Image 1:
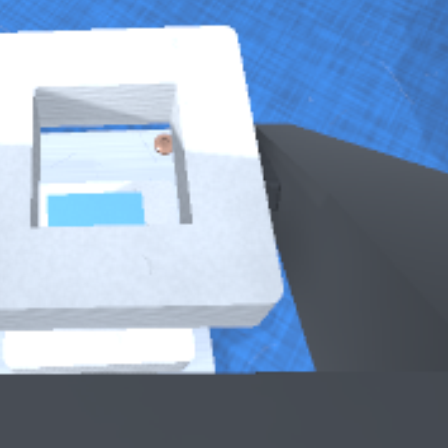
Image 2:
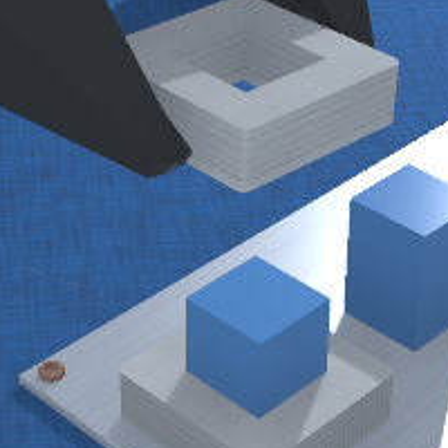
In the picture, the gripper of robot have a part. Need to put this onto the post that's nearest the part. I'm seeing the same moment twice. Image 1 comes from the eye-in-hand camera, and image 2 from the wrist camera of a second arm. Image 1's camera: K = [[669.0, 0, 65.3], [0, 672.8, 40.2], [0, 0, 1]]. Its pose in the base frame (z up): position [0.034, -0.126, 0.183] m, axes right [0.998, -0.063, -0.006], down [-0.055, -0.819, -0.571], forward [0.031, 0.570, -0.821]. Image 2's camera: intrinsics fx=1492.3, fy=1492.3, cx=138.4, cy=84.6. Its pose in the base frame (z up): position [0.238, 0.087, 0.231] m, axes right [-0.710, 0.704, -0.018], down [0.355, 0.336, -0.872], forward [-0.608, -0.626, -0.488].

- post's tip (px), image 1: (97, 240)
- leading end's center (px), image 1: (107, 186)
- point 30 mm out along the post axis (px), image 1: (102, 186)
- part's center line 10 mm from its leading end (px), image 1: (107, 160)
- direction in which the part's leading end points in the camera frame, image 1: [0.05, 0.57, 0.82]
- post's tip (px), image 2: (257, 298)
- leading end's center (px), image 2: (242, 115)
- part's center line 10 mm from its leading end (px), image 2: (245, 71)
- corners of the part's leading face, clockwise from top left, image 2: (90, 109), (242, 48), (397, 121), (242, 196)
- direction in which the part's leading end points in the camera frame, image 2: [-0.01, 0.89, 0.46]
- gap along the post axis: 42.8 mm
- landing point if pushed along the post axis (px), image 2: (239, 287)
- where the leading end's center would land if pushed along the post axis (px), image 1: (98, 264)
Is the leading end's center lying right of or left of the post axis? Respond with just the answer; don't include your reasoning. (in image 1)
right
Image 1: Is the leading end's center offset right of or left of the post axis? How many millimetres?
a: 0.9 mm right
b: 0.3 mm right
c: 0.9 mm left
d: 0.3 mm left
a
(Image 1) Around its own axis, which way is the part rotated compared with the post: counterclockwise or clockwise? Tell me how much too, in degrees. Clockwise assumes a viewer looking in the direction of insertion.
2 deg clockwise
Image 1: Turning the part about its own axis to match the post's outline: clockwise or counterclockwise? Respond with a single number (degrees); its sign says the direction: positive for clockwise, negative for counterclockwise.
-2
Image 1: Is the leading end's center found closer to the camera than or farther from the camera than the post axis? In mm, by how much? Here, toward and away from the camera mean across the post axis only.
5.3 mm closer
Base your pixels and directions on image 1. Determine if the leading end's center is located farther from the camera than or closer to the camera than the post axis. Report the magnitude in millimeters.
5.3 mm closer
